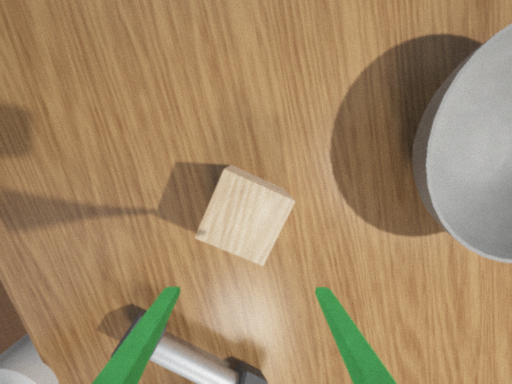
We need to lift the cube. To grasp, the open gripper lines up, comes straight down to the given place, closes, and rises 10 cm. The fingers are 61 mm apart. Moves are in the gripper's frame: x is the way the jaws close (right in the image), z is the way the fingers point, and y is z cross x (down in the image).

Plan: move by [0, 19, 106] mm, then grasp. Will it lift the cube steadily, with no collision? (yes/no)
no

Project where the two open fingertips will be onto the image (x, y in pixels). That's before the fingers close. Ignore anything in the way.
[217, 236] and [280, 237]

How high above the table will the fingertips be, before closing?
26 mm

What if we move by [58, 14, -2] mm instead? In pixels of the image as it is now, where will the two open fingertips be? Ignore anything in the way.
[307, 320] and [436, 320]

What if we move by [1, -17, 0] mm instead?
[182, 254] and [321, 256]
